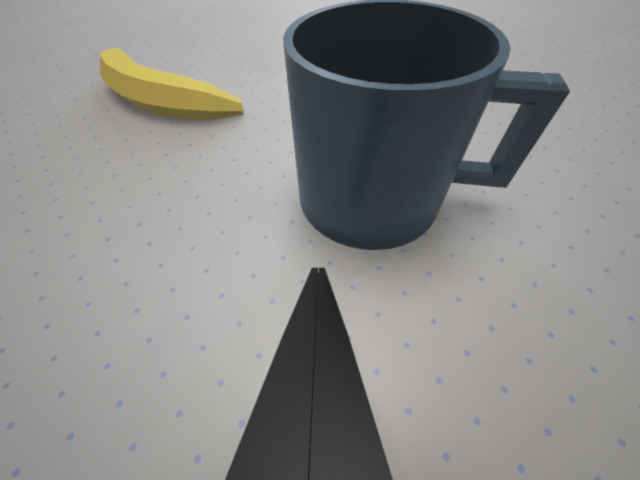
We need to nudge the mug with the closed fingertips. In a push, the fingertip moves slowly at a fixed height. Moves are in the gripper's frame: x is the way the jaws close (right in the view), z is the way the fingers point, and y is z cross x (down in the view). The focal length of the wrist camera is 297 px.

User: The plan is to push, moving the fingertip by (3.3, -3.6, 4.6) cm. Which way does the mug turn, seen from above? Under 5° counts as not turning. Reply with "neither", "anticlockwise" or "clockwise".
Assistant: neither

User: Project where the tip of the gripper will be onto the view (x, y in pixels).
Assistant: (376, 189)

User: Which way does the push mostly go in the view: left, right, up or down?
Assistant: up

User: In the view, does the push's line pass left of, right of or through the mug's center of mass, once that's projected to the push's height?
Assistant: Through it
